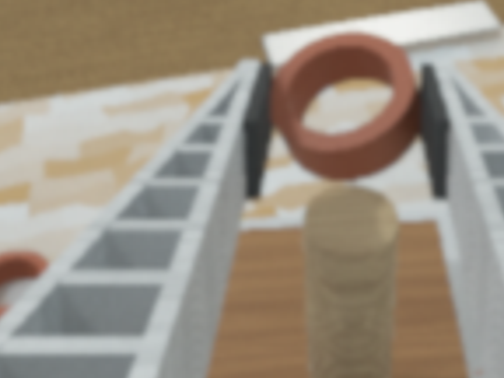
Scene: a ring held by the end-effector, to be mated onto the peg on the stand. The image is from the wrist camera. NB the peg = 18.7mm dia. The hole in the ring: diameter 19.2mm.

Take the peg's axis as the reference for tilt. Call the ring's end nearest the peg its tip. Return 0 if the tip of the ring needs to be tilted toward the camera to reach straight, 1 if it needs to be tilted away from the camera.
0

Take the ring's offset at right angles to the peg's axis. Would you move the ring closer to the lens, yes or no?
Yes

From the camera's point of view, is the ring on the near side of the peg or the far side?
The far side.

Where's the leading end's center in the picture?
(353, 121)

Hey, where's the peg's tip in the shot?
(350, 218)

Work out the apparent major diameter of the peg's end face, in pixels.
96

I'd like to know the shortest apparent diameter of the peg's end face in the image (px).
71

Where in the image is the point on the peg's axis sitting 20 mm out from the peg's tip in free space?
(350, 141)

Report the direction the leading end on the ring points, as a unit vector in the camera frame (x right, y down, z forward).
[0.22, 0.63, 0.75]

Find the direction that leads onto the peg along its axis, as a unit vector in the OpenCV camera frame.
[0.00, 0.80, 0.60]

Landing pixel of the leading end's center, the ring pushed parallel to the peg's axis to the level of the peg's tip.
(352, 203)
